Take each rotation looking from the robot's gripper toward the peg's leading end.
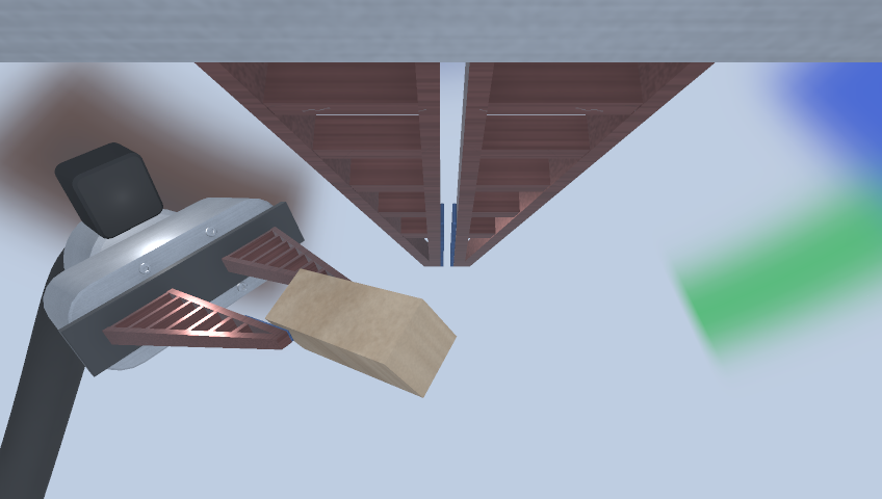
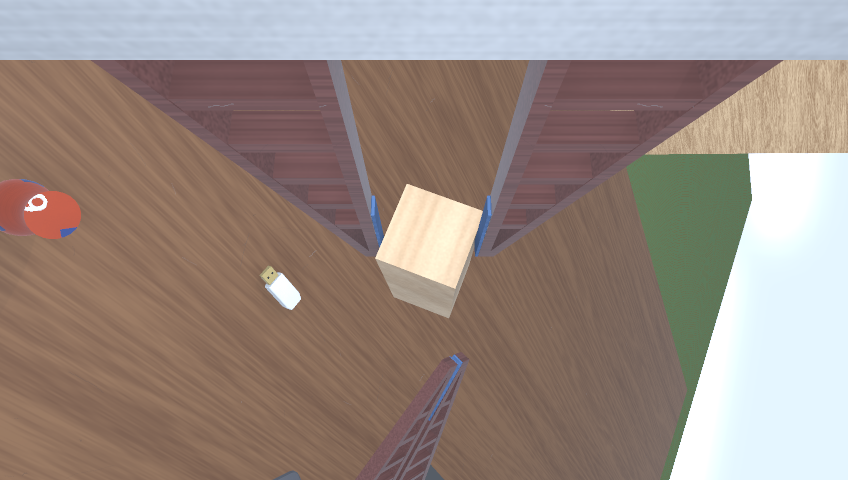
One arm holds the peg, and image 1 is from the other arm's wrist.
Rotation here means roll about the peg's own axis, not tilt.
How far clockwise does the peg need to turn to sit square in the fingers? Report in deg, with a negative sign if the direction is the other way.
-21
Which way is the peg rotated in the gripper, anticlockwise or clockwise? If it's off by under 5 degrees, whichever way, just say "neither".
clockwise
